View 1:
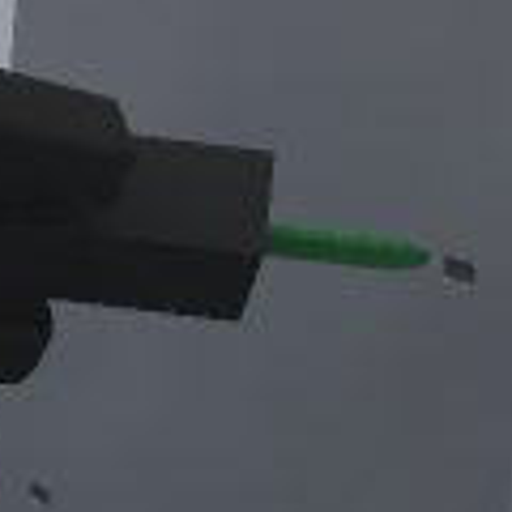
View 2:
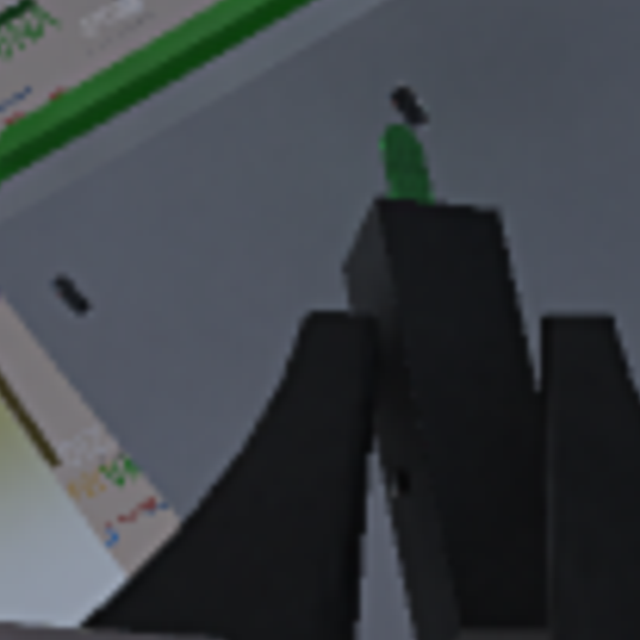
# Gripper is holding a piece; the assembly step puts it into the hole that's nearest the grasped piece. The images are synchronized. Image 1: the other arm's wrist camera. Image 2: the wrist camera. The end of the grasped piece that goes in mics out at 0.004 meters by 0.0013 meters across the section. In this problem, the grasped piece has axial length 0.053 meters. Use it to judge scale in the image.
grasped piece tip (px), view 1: x=427, y=259
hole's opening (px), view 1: x=458, y=271
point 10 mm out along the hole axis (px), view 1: x=352, y=278
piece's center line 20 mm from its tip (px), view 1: x=165, y=226
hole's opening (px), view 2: x=409, y=107
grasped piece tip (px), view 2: x=397, y=126
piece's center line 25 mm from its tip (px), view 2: x=442, y=348
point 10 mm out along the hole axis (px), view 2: x=406, y=148
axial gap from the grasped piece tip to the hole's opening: 0.3 cm
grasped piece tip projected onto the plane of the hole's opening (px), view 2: x=398, y=114
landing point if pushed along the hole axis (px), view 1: x=458, y=257
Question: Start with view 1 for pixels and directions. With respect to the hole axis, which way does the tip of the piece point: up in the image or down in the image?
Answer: down
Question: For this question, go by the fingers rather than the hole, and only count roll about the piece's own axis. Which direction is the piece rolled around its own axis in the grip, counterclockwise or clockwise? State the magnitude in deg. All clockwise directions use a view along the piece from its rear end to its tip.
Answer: Hard to tell from this view: probably between 25° clockwise and 9° counterclockwise. I'd look again from closer, or from another side.
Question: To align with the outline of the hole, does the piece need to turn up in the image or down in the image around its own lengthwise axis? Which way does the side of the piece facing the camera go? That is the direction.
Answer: down
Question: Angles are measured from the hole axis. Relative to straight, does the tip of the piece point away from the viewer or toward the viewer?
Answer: toward
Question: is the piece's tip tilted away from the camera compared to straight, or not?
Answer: no
